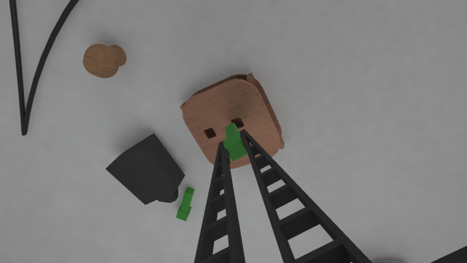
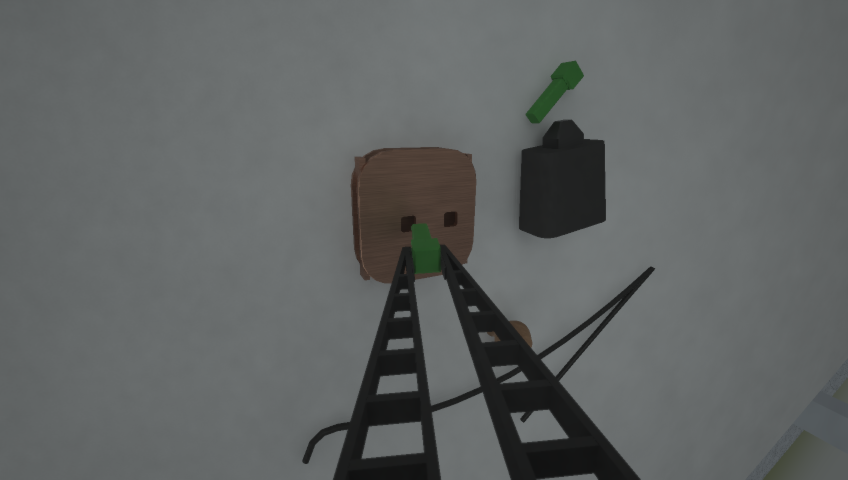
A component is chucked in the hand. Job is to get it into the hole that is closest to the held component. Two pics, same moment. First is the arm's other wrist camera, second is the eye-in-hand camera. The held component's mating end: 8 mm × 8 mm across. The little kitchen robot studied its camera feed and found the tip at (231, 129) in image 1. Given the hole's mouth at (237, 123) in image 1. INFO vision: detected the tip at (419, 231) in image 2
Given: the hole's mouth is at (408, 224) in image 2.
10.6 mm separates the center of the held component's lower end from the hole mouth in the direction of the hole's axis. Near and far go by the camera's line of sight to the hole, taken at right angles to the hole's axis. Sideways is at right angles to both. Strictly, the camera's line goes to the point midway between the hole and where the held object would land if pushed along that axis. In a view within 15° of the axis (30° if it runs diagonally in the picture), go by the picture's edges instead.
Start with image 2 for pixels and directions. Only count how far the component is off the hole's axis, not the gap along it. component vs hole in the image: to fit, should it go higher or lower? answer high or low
high
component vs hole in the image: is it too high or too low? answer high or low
low
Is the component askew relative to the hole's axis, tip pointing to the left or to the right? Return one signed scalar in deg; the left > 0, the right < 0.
-20
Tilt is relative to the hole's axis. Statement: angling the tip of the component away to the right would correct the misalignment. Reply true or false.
false
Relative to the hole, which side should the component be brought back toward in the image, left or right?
Left
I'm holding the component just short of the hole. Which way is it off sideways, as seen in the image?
Right.
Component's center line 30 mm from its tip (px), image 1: (235, 144)
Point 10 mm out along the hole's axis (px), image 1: (234, 129)
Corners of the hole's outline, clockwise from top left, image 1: (230, 120), (239, 116), (244, 126), (235, 129)
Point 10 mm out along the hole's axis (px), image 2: (416, 228)
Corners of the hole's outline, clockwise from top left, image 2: (400, 216), (415, 215), (415, 230), (401, 232)
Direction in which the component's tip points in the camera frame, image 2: [-0.08, -0.33, 0.94]
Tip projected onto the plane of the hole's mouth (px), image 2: (411, 226)
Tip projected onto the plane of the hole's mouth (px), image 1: (234, 122)
